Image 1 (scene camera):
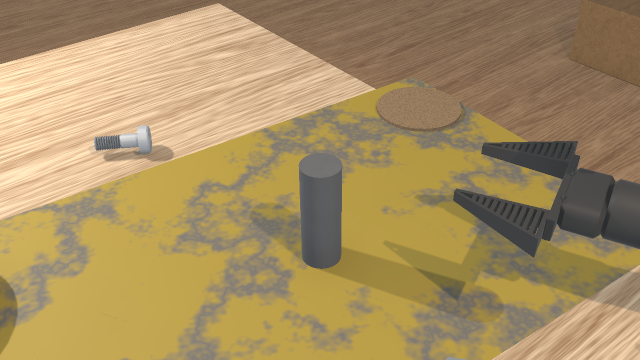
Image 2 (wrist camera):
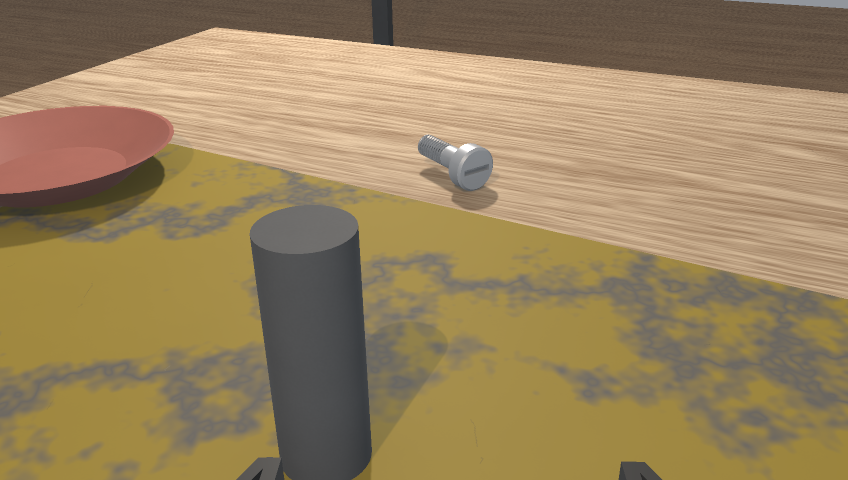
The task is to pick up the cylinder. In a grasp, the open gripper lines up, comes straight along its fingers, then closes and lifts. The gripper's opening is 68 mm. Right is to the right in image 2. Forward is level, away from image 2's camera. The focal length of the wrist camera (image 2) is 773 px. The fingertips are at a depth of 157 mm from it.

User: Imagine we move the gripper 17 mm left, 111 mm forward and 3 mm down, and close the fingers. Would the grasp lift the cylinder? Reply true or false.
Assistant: false

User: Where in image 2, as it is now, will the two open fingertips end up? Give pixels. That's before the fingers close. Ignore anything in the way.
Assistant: (287, 234) and (492, 235)

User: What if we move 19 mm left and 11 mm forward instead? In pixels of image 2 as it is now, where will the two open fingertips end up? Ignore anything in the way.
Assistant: (204, 437) and (518, 441)

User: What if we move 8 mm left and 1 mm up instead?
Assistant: (246, 469) and (581, 473)
